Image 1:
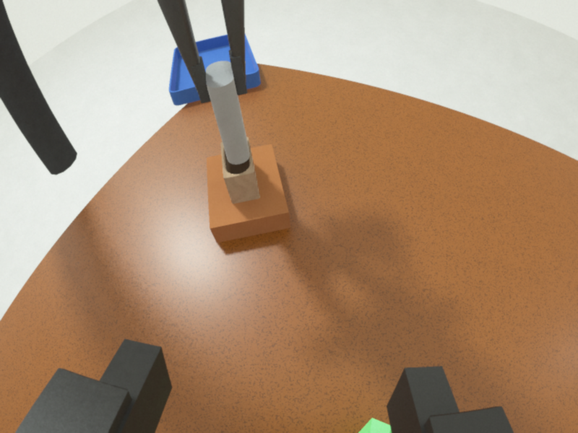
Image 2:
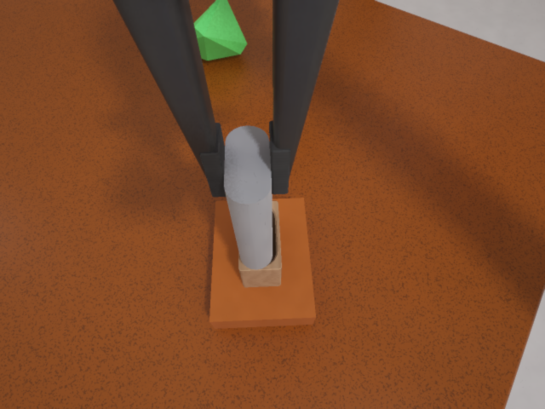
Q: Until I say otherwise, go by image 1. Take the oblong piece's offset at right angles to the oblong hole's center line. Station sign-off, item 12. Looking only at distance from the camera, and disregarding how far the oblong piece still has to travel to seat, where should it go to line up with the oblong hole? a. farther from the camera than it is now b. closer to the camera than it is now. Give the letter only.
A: b

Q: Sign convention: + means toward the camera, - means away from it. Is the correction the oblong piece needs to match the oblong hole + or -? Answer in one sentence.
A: The correction is +.

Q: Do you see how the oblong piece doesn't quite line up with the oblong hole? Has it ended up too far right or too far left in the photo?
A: It's ended up too far right.

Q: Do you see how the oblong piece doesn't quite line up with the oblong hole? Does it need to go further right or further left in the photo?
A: It needs to go further left.

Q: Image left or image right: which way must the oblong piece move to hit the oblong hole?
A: Image left
